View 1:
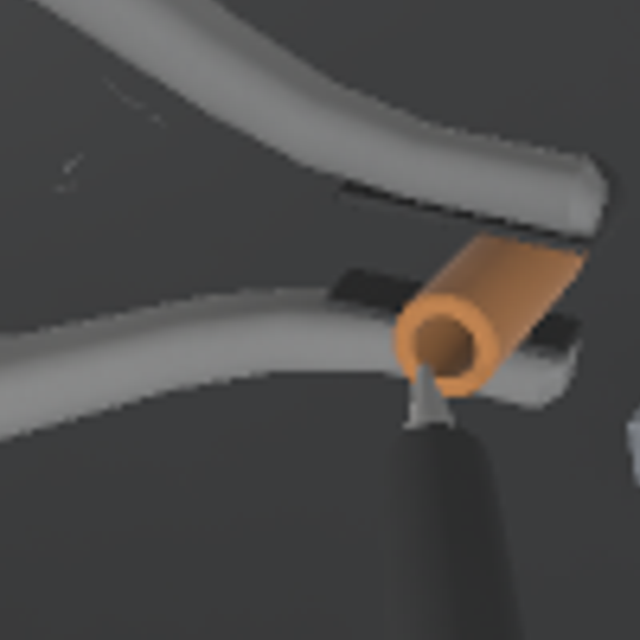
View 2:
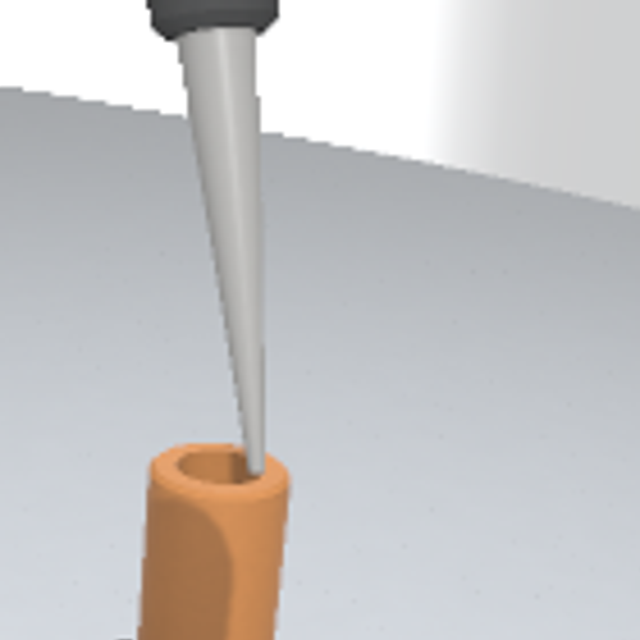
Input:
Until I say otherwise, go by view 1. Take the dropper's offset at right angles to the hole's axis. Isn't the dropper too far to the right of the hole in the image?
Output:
No

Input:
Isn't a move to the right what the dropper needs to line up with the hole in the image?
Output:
Yes

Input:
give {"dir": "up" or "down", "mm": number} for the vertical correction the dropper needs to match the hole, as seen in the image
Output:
{"dir": "up", "mm": 2.2}

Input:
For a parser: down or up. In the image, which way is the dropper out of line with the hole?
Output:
down

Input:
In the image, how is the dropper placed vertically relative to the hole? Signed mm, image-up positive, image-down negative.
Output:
-2.2 mm

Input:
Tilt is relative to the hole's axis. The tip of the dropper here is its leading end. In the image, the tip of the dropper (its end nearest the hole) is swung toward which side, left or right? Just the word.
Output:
left

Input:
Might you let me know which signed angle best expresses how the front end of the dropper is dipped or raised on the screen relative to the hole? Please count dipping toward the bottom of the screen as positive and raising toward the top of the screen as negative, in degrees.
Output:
+6°
